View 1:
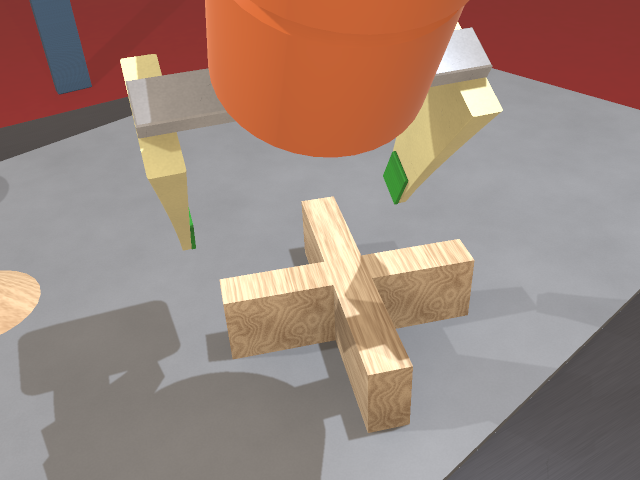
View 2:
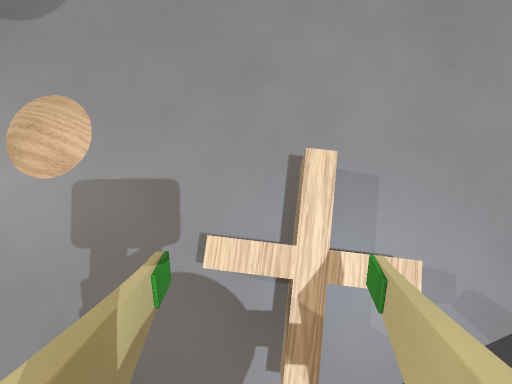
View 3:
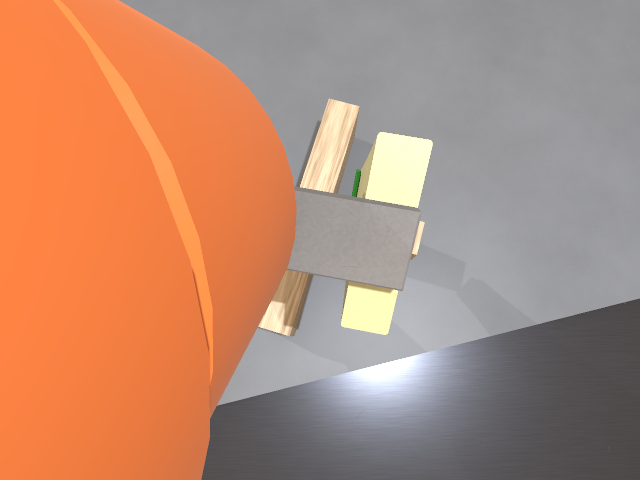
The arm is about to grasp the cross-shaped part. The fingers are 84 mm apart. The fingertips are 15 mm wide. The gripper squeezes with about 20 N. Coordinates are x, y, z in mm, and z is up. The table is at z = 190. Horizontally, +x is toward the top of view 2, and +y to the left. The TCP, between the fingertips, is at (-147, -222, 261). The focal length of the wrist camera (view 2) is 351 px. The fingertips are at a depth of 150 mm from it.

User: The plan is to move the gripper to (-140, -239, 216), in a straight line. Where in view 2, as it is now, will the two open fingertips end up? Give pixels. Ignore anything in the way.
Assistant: (224, 251) and (375, 254)

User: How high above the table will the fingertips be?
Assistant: 26 mm

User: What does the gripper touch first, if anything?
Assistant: The cross-shaped part
